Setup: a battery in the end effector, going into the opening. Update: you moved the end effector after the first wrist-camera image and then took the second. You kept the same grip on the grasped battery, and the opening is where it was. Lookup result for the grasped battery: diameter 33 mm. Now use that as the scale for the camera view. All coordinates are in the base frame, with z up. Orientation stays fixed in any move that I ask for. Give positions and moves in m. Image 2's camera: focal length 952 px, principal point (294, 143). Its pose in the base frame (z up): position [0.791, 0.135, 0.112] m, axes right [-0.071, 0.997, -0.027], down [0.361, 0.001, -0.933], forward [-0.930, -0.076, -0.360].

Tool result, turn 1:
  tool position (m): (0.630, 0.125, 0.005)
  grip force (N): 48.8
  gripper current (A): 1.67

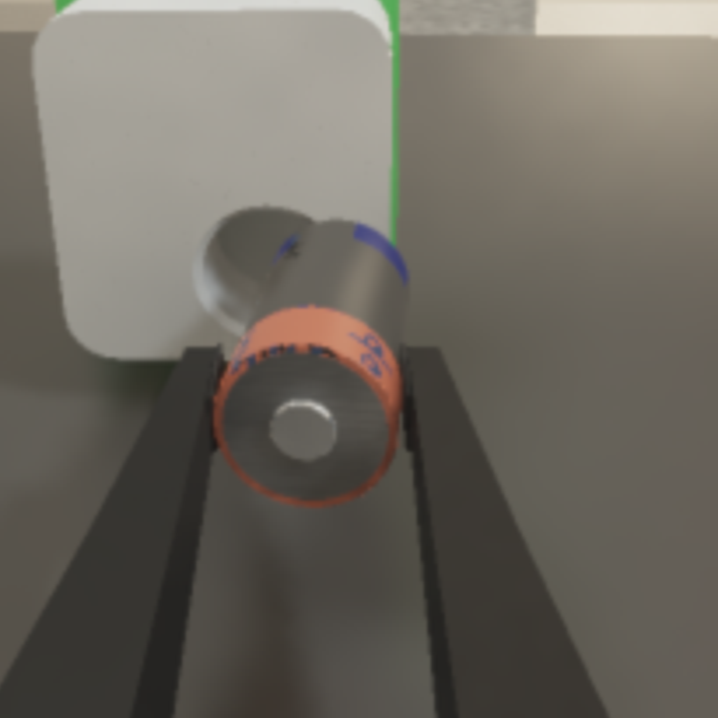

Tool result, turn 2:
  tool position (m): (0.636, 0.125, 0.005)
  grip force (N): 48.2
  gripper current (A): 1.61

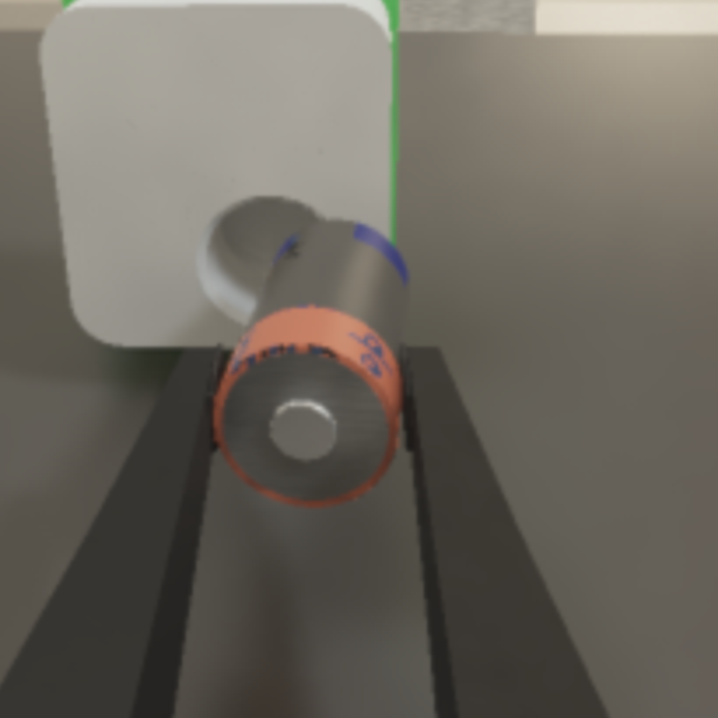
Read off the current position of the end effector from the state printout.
(0.636, 0.125, 0.005)
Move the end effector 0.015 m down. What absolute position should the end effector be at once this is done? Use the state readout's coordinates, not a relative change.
(0.636, 0.125, -0.010)
